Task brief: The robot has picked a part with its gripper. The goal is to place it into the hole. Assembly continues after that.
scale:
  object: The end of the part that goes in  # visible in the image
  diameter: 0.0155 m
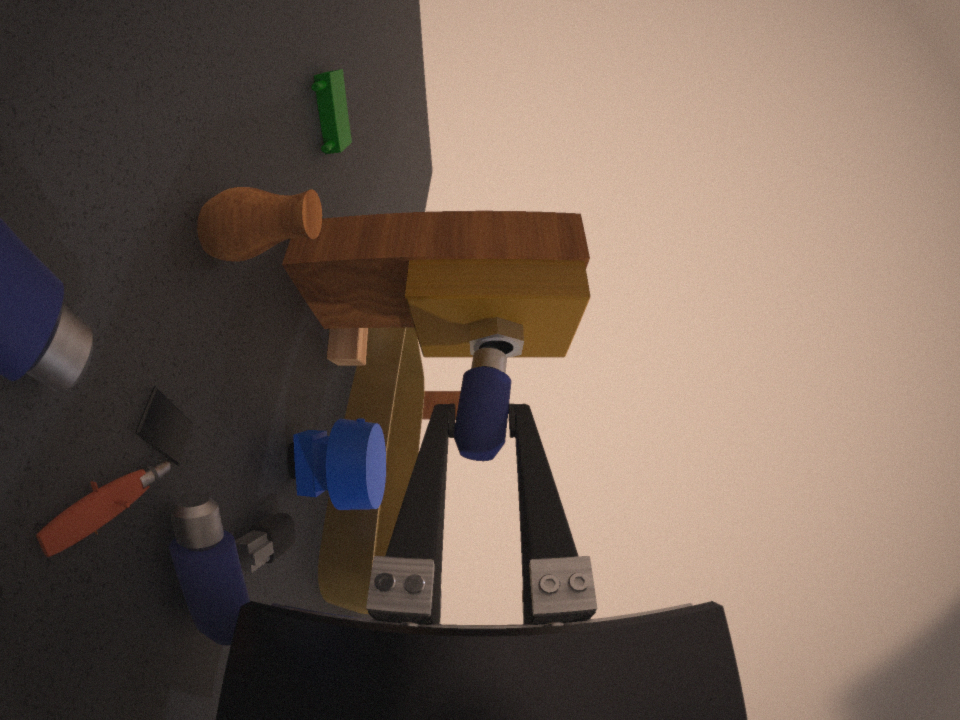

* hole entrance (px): (496, 348)
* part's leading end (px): (490, 353)
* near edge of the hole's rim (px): (496, 340)
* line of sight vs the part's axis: 57 degrees
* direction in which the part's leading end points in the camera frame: [0.13, -0.84, 0.52]
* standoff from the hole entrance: 0.26 cm
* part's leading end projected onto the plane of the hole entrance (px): (490, 348)
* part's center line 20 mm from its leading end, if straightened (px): (491, 394)

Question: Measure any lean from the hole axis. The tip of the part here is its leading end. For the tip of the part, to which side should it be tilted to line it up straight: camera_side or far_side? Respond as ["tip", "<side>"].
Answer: ["tip", "camera_side"]

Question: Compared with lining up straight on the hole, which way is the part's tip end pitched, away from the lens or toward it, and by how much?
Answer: Away from the lens, 7°

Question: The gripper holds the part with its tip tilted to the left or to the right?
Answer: The tip is tilted to the right.
